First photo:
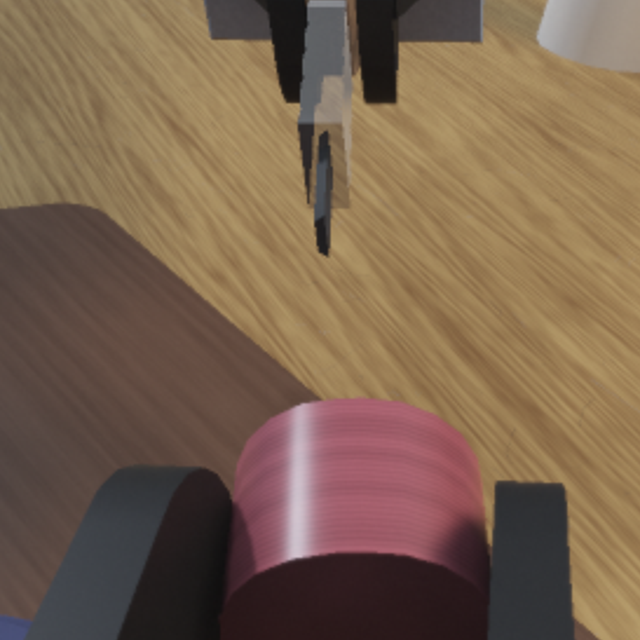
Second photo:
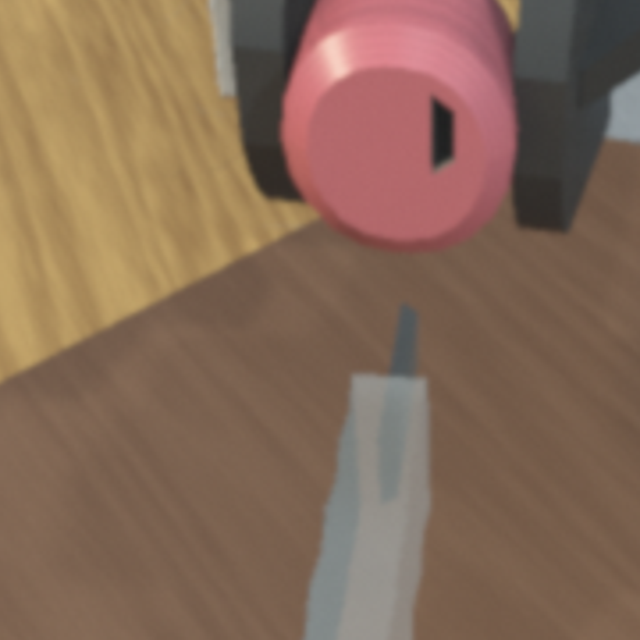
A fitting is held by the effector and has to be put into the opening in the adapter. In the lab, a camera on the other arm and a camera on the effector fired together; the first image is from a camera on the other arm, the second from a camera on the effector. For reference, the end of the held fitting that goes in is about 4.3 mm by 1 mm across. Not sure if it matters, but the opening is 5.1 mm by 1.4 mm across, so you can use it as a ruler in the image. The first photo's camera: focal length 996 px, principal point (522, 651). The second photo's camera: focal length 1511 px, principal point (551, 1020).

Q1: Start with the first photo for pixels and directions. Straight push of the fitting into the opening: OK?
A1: Yes. It's lined up and straight, so slide it straight in.
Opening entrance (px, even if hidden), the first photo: (310, 452)
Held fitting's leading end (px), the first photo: (321, 237)
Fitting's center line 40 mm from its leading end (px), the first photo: (331, 43)
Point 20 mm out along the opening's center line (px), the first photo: (318, 292)
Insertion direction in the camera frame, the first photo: [0.09, 0.80, -0.59]
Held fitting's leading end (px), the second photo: (410, 333)
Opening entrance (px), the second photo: (442, 136)
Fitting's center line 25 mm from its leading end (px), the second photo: (370, 576)
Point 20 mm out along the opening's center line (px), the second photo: (421, 268)
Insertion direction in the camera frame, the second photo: [0.03, -0.80, 0.60]
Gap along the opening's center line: 28.5 mm
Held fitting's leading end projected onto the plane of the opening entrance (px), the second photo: (442, 136)
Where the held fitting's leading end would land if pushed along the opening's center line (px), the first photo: (310, 452)

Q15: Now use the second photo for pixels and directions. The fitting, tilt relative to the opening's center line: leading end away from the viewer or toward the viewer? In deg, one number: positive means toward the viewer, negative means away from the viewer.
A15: 0

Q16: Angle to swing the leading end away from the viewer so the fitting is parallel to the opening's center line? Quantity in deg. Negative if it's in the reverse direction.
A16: 0
